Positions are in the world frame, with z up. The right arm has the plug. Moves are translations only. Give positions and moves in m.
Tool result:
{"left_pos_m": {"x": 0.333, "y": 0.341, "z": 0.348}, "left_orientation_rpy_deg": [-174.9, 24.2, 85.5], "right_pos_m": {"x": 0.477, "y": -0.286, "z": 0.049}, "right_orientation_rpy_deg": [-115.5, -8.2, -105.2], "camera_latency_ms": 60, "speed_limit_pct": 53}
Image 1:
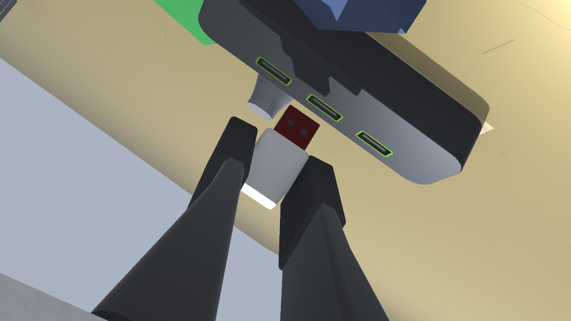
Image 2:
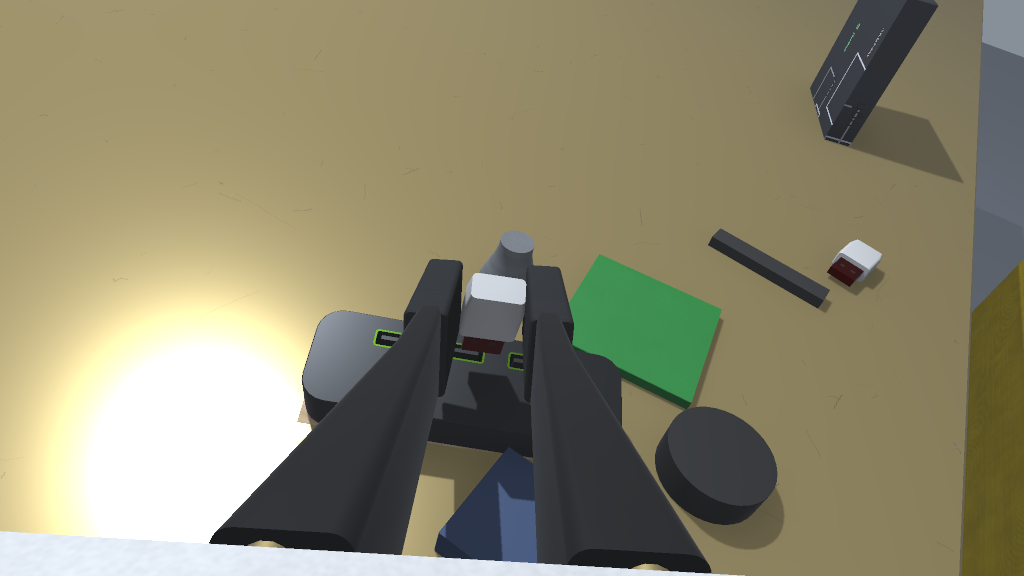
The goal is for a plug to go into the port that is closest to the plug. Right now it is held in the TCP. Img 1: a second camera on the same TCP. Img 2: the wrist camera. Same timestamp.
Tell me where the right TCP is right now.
{"x": 0.477, "y": -0.286, "z": 0.049}
